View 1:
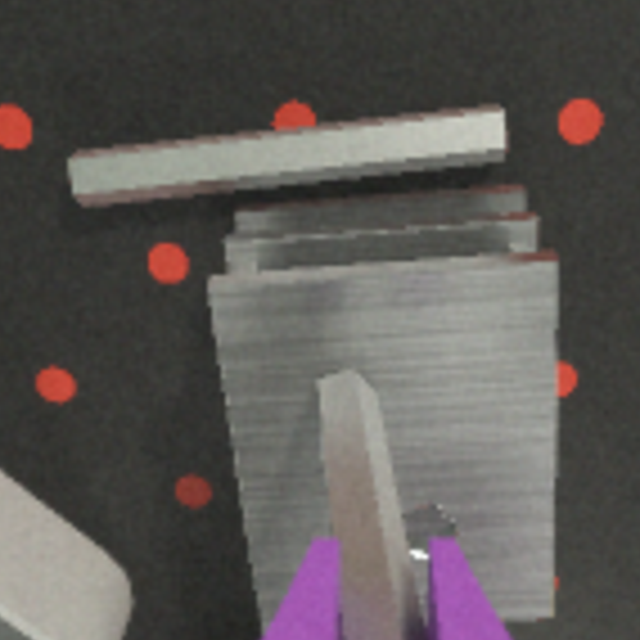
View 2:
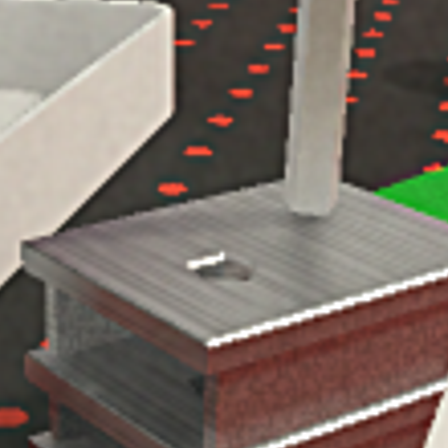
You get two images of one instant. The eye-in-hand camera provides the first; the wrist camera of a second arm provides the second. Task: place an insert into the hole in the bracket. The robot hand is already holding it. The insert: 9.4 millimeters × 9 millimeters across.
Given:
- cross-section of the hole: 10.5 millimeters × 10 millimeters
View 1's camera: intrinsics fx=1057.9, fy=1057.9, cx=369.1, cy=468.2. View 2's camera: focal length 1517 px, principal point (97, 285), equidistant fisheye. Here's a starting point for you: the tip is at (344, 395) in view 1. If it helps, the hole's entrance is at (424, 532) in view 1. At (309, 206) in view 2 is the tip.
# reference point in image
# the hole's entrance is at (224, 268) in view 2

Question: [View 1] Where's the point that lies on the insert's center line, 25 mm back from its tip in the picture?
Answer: (356, 476)
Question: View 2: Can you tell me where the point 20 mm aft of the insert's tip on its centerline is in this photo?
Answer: (319, 97)
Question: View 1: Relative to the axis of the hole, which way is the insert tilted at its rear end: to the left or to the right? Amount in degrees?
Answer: 5 degrees right
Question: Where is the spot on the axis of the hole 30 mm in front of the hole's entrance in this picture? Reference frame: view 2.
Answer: (227, 85)
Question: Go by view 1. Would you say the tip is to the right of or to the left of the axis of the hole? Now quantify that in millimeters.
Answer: 12.3 mm left
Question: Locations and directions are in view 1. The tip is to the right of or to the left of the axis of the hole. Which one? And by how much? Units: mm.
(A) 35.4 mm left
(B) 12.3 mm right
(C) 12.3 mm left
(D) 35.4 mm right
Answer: C
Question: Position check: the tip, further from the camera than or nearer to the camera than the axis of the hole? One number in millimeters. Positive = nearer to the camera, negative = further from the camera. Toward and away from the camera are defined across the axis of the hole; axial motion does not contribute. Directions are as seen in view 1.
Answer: 27.0
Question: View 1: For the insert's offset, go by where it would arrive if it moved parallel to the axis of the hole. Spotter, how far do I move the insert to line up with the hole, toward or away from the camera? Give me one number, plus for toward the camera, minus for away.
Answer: -27.0 mm
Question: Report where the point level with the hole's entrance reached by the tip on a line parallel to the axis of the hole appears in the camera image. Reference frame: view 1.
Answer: (344, 389)
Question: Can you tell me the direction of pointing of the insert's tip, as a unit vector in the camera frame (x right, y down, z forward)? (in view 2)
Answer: [-0.03, 0.90, 0.44]
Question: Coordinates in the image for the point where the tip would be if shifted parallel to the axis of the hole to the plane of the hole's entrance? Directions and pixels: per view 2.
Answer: (309, 216)
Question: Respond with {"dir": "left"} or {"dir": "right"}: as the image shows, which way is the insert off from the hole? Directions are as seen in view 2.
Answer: {"dir": "right"}
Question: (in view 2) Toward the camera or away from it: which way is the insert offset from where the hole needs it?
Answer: Away
